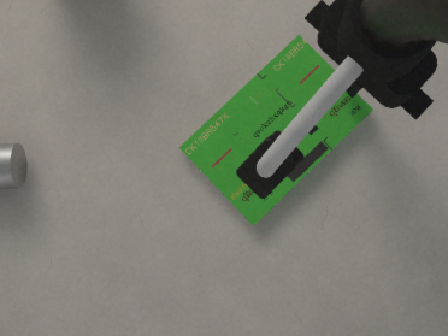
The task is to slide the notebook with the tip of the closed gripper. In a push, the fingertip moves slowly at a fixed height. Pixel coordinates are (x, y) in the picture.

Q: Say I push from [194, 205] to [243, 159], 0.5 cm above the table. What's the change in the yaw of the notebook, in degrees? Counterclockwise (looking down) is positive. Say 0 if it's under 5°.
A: 0
